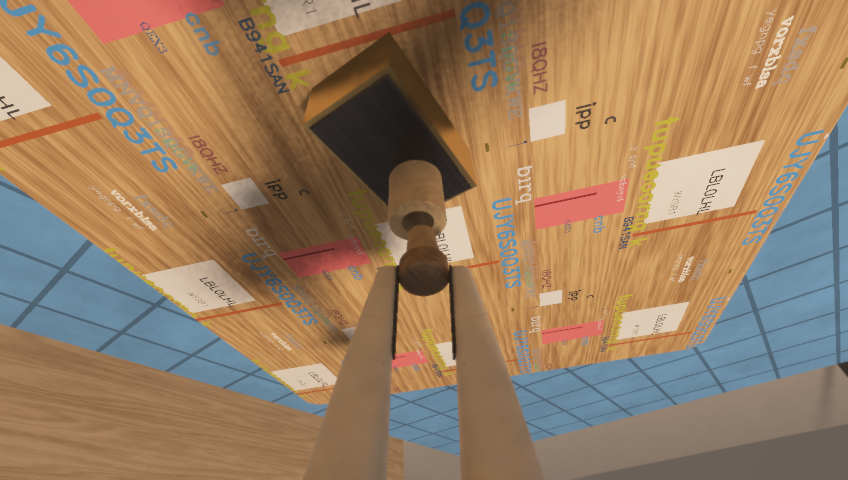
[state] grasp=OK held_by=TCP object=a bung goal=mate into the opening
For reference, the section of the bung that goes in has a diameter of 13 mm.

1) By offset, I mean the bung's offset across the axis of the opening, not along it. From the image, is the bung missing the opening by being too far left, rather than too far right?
No
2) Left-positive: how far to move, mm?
1 mm
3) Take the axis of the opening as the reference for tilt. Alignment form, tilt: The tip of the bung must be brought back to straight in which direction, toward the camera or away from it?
The tip must be brought back 7.9° toward the camera.
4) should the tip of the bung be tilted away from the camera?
no
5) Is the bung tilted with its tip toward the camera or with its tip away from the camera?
It's tilted 7.9° with its tip away from the camera.
